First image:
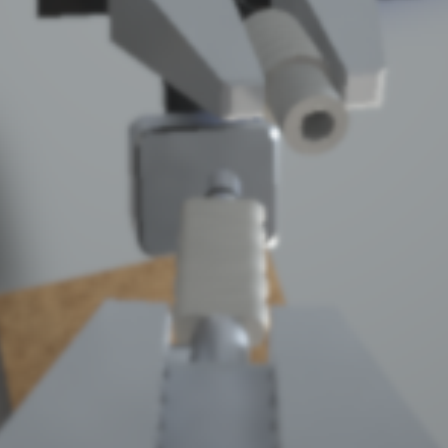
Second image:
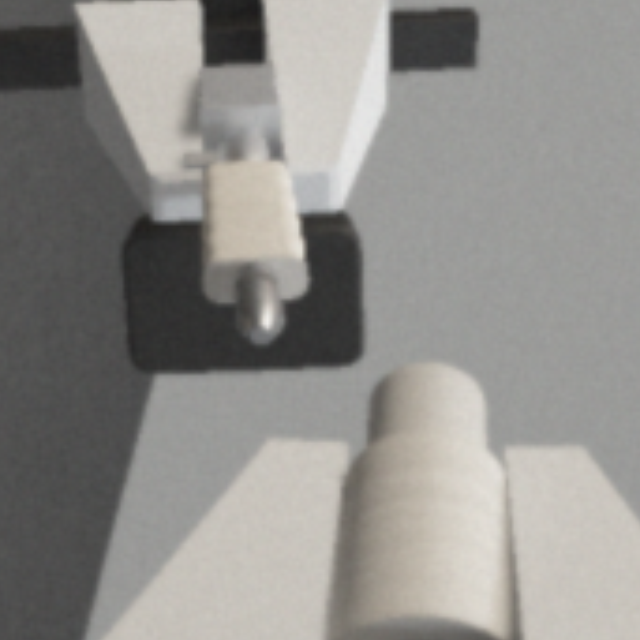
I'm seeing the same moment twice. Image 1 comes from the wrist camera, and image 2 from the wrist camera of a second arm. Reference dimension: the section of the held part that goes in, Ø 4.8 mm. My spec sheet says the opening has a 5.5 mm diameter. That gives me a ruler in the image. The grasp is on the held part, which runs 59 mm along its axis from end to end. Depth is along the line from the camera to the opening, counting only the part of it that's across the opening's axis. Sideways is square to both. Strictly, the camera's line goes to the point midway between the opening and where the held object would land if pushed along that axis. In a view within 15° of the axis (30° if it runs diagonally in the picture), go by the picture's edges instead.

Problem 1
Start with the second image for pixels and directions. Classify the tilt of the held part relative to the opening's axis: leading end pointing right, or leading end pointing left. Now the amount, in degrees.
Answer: Right, 12 degrees
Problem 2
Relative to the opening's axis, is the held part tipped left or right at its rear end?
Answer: Left
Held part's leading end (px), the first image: [222, 174]
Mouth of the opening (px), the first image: [316, 125]
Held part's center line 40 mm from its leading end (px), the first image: [218, 373]
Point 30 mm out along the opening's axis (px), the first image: [383, 239]
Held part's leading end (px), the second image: [261, 335]
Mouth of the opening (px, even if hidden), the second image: [426, 407]
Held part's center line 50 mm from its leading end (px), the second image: [240, 123]
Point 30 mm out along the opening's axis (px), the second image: [429, 244]
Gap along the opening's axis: 7.8 mm
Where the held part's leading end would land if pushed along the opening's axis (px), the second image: [250, 383]
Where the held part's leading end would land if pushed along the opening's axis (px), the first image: [212, 147]
